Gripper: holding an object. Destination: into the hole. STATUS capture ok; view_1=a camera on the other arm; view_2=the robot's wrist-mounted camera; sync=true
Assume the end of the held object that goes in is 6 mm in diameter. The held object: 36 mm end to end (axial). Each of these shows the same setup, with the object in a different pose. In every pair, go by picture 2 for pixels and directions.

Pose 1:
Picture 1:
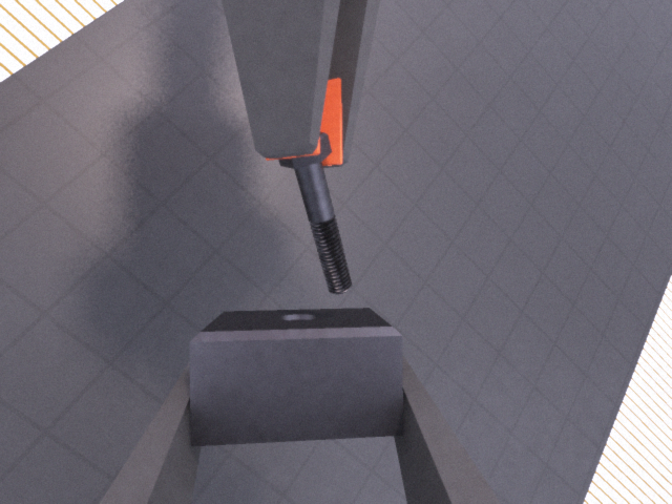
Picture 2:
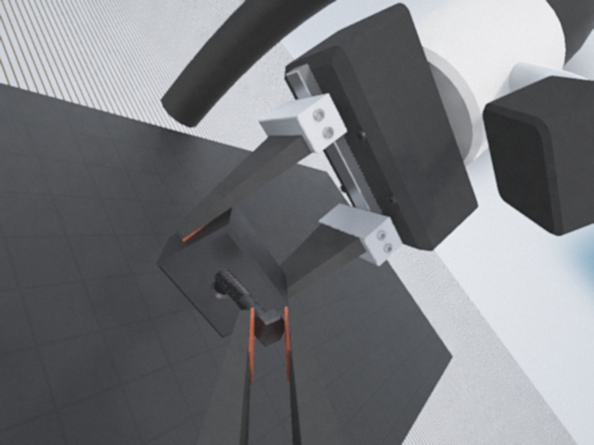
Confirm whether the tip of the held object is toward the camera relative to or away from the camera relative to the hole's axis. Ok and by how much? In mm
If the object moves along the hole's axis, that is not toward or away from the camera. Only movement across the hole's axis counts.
Toward, 12 mm
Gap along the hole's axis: 8 mm

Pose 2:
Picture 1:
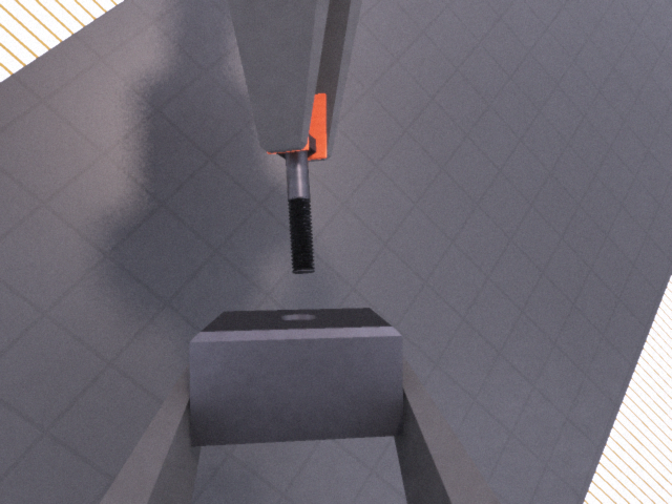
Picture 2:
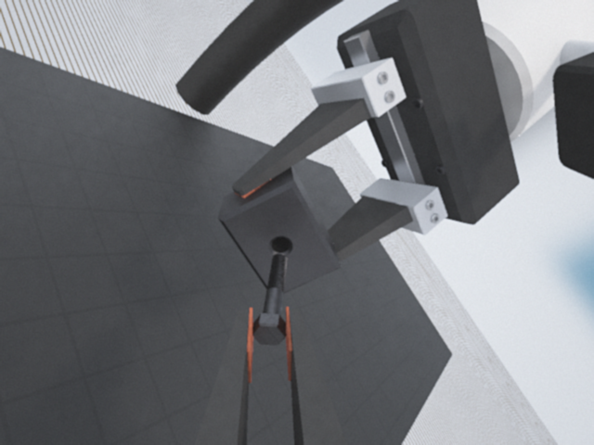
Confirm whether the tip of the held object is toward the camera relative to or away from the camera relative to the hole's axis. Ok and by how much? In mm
Toward, 1 mm
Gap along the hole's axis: 11 mm

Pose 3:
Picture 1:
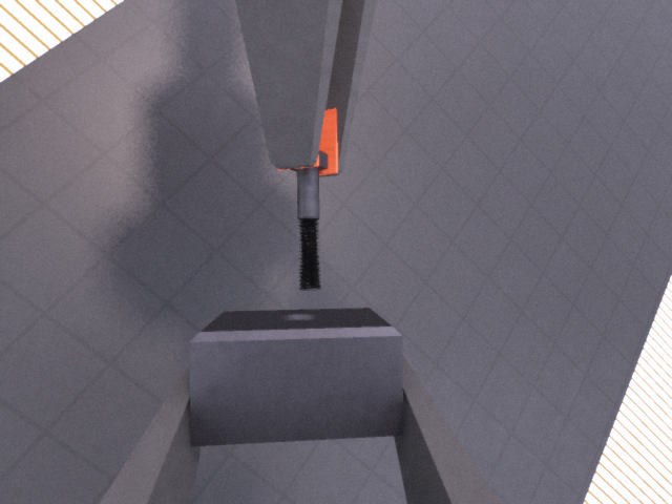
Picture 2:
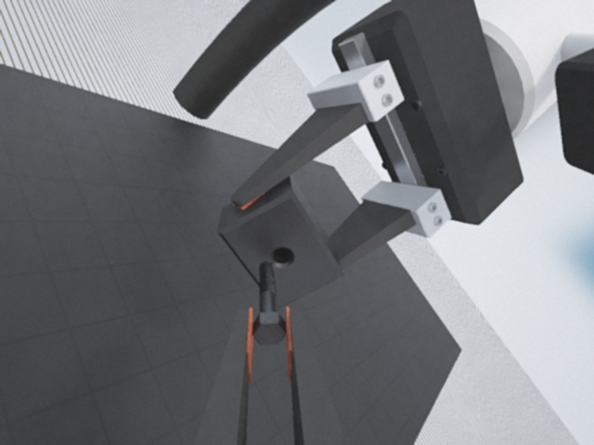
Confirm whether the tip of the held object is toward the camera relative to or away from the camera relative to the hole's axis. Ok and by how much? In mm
0 mm
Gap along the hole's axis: 7 mm

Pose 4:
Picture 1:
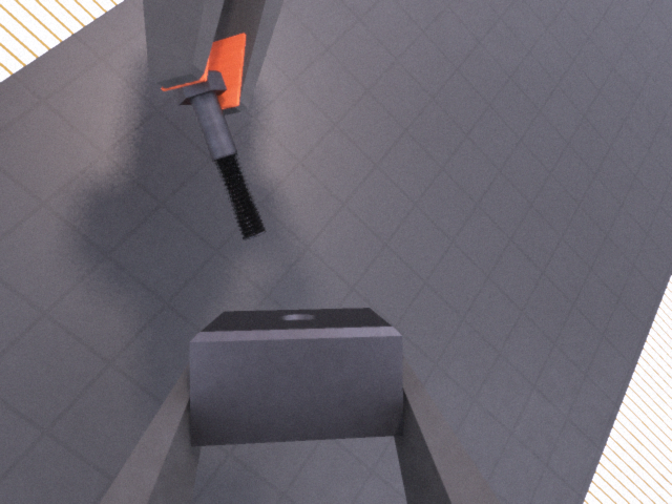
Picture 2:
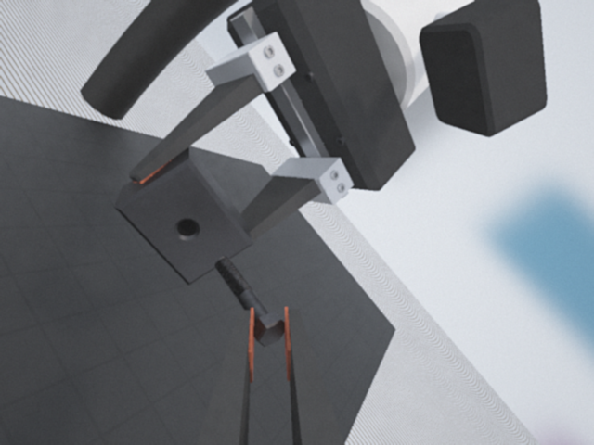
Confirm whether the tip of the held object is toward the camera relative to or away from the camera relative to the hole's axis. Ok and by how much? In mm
Away, 5 mm
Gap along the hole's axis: 20 mm

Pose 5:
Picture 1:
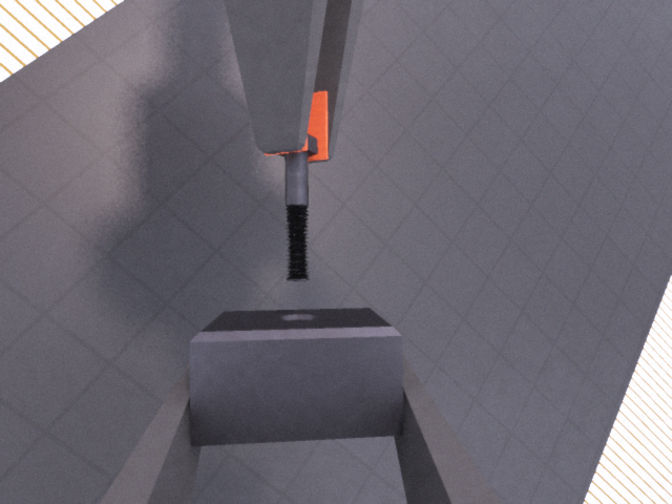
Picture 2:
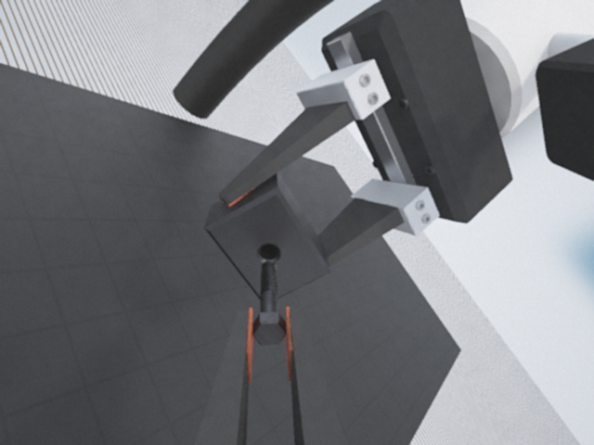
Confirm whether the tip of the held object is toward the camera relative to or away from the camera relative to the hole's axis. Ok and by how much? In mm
0 mm
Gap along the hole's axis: 9 mm

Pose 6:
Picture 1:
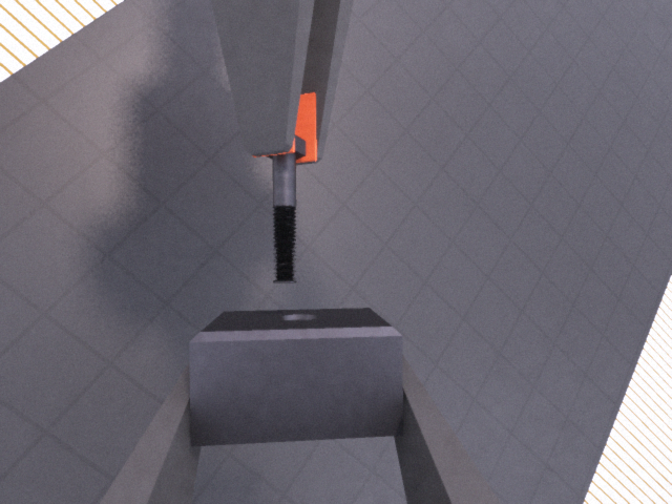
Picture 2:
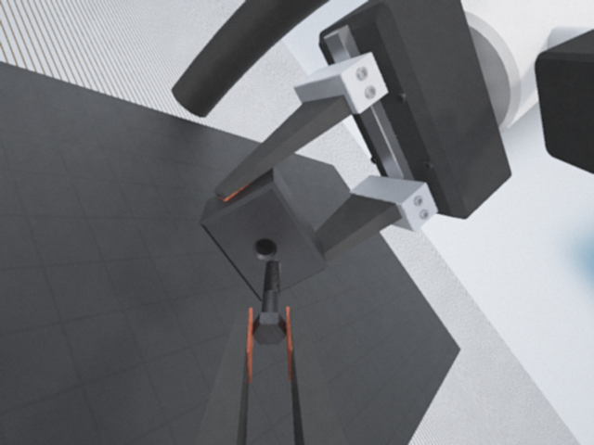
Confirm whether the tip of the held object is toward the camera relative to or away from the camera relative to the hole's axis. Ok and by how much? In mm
Away, 2 mm
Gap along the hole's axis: 9 mm
